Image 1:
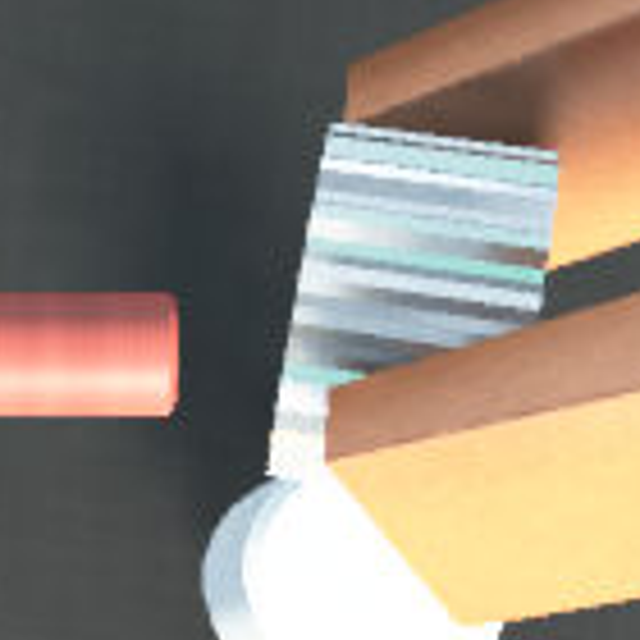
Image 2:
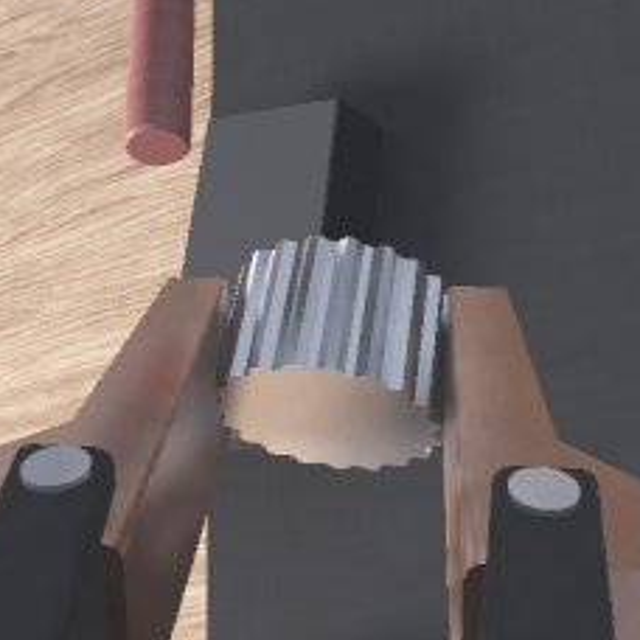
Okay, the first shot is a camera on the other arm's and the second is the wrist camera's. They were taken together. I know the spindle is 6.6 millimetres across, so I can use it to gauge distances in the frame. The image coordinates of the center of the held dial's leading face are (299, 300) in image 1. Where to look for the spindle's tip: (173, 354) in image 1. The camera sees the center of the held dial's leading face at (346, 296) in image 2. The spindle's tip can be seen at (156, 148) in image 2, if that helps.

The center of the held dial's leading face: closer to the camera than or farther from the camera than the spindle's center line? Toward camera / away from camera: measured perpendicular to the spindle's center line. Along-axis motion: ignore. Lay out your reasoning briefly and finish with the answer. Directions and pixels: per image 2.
Image 2: leading end at (346, 296), spindle at (156, 148)
Image 1: leading end at (299, 300), spindle at (173, 354)
Let g be the gap along the axis, d the offset away from image 2's camera, and s the offset to the right in image 2
s ≈ 18.4 mm
In image 2 it looks 14.1 mm out along the axis: 0.79 g + 0.61 d - 0.07 s = 14.1
In image 1 it looks 7.6 mm out along the axis: 1.0 g - 0.05 d - 0.05 s = 7.6
Solving: g = 9.2 mm, d = 13.3 mm
Answer: farther

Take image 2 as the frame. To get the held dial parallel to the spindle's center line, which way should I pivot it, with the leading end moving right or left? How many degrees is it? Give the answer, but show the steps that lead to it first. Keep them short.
Leading end at (346, 296)
10 mm back along its center line: (331, 387)
If it were straight, that would be at (353, 388)
The difference has a component of 21.9 px left
At about 10.48 px/mm, that's 21.9 / 10.48 = 2.1 mm
Its tail end leans asin(2.1 / 10) = 12° that way, so its leading end points right
Answer: left, 12°

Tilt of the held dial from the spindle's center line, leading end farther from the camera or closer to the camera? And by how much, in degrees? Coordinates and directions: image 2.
closer, 1°

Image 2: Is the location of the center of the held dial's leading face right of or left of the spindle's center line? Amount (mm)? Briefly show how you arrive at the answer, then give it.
Leading end at (346, 296), spindle at (156, 148)
Gap along the axis ≈ 9.3 mm
Pushed straight on, it lands at (340, 220)
Its miss has a component of 181.8 px right
Scale that way ≈ 9.9 px/mm
Offset = 181.8 / 9.9 = 18.4 mm
Answer: right, 18.4 mm
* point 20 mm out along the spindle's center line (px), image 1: (559, 354)
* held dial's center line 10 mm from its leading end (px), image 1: (466, 325)
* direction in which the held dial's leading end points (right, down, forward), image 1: [-0.96, -0.18, 0.23]
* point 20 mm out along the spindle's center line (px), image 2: (146, 334)
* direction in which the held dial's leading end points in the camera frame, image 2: [0.15, -0.76, 0.63]
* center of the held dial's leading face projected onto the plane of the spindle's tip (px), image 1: (147, 300)

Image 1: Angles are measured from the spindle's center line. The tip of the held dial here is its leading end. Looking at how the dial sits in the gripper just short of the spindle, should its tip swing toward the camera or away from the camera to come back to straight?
Its tip should swing 8° toward the camera.

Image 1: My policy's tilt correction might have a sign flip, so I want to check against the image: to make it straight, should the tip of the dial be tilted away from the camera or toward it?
The tip should be tilted toward the camera.

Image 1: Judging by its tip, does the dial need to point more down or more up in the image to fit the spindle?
down

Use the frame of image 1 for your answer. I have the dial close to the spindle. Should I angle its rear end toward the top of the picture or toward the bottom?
Top
